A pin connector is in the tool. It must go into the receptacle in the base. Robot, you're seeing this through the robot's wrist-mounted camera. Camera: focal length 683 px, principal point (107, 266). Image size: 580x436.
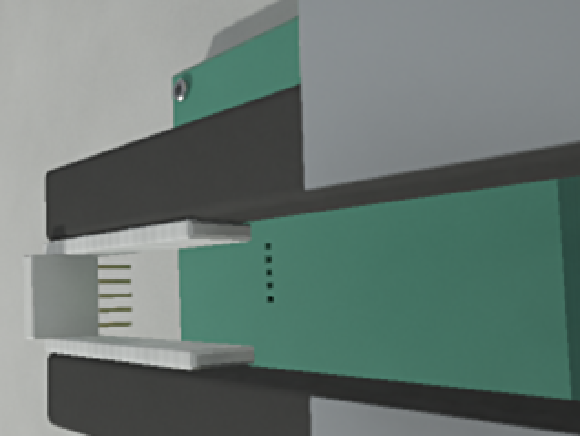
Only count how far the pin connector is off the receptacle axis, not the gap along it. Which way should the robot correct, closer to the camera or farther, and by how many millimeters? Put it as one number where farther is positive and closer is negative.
-7.5 mm
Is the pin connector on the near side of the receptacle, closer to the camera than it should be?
No
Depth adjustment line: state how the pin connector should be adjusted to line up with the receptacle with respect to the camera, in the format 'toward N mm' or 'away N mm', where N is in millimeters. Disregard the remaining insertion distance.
toward 7.5 mm
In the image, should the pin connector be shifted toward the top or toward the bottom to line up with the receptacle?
Toward the top
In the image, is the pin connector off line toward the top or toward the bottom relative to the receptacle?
Toward the bottom
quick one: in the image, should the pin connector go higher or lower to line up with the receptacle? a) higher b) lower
a
